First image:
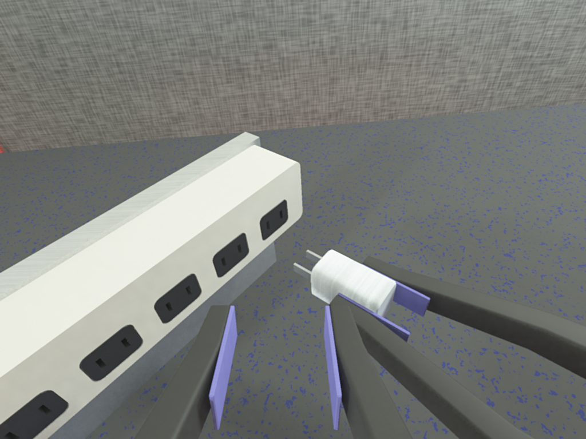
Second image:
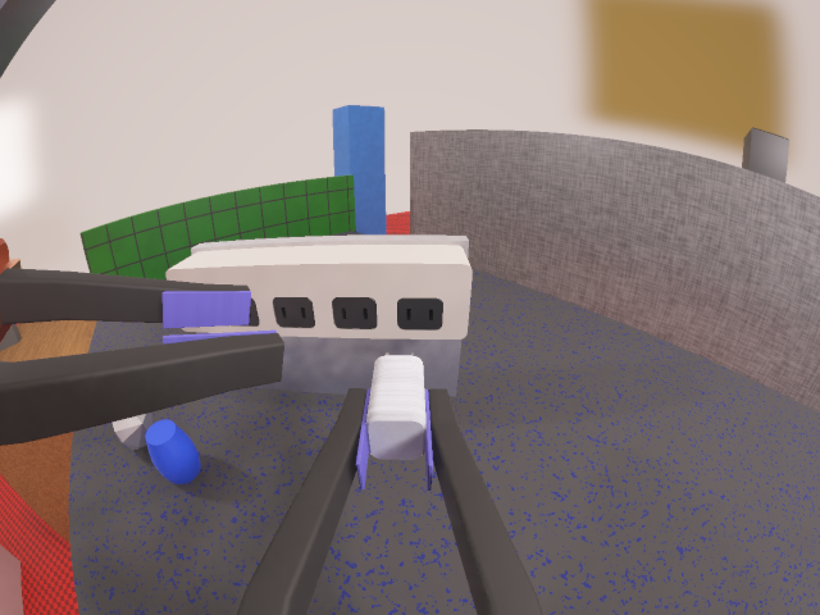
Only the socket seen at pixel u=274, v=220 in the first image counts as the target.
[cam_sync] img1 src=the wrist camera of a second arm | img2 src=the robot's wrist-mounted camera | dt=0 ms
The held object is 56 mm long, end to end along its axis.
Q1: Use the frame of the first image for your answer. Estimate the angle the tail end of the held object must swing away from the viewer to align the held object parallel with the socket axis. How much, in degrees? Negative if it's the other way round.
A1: -1
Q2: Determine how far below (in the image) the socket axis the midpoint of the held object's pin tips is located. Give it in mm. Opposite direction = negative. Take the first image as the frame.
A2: 13.9
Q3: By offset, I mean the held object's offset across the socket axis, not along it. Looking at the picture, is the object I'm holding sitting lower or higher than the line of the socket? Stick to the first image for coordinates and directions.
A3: lower
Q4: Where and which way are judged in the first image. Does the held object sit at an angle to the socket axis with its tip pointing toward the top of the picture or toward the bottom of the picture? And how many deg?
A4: Down, 1°
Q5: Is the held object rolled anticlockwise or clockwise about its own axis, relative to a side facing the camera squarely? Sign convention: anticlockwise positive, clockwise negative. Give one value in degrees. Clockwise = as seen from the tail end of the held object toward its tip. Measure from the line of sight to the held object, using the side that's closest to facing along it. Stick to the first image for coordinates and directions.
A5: -34
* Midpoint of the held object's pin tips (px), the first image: (300, 260)
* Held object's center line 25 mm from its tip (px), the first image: (335, 279)
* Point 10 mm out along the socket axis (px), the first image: (286, 226)
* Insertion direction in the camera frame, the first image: [-0.77, -0.40, 0.50]
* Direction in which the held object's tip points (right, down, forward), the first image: [-0.78, -0.38, 0.49]
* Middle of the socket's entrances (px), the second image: (420, 314)
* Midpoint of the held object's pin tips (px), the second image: (399, 357)
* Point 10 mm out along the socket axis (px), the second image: (420, 323)
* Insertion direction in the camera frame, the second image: [0.02, -0.44, 0.90]
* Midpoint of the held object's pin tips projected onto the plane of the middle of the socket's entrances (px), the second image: (402, 329)
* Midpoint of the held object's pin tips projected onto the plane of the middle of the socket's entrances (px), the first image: (265, 239)
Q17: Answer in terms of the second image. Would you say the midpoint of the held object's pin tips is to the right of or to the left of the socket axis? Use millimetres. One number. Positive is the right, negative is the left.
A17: -9.8
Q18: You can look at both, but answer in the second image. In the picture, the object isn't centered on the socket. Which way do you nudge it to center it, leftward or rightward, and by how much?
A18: Rightward, 9.8 mm
